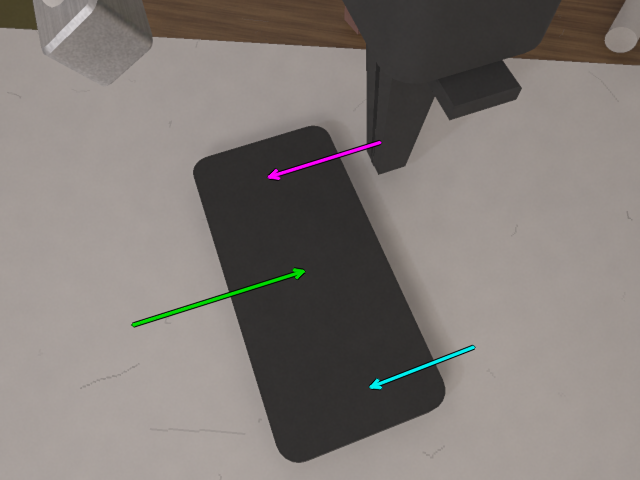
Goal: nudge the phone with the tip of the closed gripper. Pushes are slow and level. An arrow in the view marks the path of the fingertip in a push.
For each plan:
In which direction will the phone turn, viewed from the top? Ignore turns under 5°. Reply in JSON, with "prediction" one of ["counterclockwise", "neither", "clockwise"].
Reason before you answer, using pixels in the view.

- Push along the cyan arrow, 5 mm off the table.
Center of mass: (306, 272)
Path: (473, 347) to (371, 386)
Looking along the push, its line passes 56 mm left of the center of mass.
Pushing on the left turns it clockwise.
Answer: {"prediction": "clockwise"}
